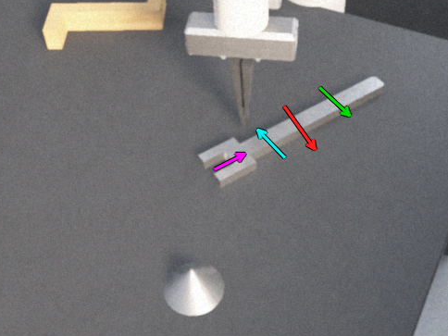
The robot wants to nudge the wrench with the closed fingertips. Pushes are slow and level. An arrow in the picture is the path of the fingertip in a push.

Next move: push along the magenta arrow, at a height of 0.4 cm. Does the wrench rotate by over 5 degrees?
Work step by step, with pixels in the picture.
The push goes from (215, 169) to (244, 154).
In the picture, it goes mostly right.
The center of mass is at (290, 129).
The push's line passes through the center of mass.
Pushing right, through the center of mass, slides it with almost no turn.
Answer: No
